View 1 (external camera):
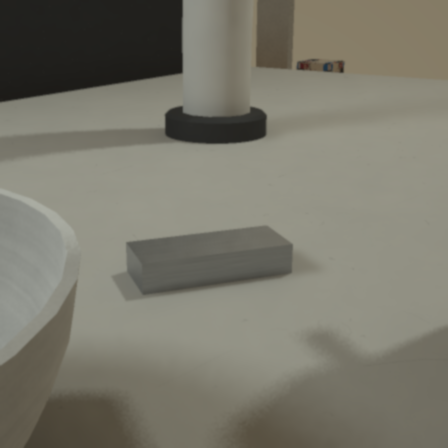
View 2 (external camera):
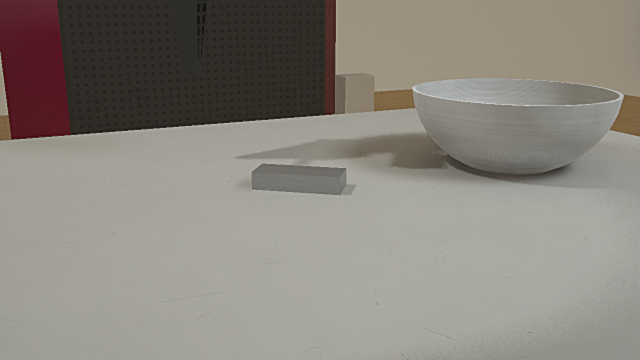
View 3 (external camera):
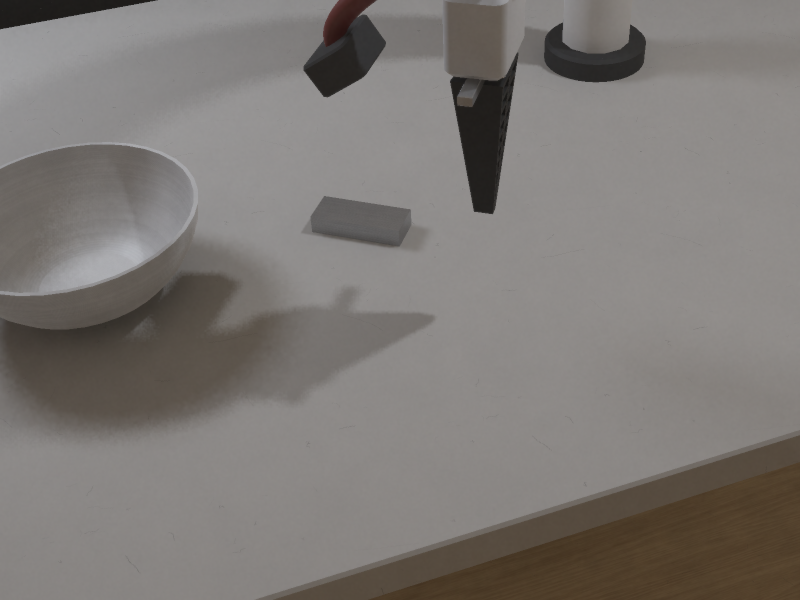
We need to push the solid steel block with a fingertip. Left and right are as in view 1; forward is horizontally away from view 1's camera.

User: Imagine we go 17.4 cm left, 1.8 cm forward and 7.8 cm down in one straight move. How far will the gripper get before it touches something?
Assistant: About 15.6 cm
